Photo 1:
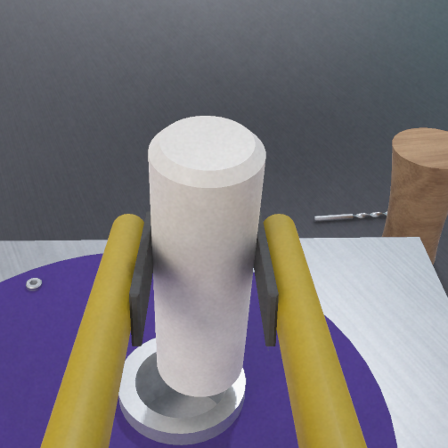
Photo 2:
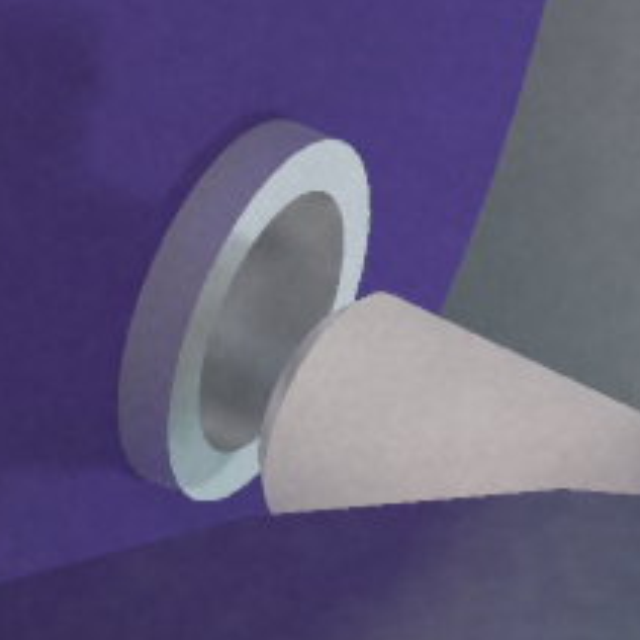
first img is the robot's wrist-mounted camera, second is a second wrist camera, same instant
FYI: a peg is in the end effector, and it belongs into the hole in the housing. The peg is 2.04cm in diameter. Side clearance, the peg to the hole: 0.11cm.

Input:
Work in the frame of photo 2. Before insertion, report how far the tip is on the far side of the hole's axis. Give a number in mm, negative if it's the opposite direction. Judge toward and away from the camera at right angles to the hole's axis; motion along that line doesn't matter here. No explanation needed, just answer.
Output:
+1.3
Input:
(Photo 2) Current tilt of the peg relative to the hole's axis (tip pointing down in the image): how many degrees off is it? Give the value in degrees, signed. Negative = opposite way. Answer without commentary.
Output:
-3
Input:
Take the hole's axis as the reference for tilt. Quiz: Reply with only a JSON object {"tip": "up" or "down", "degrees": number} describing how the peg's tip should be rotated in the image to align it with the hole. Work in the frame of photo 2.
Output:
{"tip": "down", "degrees": 3}
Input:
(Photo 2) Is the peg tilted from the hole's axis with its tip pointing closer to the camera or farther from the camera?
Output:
Farther
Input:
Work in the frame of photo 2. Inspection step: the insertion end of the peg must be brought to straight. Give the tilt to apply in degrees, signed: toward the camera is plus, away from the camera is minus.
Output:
4°
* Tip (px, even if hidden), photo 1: [199, 365]
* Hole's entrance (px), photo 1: [181, 379]
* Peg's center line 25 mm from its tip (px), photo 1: [202, 294]
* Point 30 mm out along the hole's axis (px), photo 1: [179, 288]
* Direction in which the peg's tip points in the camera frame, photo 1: [-0.02, 0.73, 0.69]
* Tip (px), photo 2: [318, 399]
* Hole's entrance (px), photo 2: [274, 323]
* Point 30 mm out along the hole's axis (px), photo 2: [611, 467]
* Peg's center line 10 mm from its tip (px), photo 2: [423, 450]
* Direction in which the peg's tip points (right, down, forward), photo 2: [-0.88, -0.43, 0.19]
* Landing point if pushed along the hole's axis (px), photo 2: [259, 374]
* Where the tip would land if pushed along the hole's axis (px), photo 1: [199, 379]
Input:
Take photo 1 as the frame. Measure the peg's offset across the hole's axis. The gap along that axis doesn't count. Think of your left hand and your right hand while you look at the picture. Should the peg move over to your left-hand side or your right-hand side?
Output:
It should move over to the left-hand side.
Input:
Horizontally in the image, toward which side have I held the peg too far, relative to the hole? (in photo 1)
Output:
The right.
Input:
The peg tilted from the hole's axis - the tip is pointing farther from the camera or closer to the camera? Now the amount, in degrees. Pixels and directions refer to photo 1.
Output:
5° farther
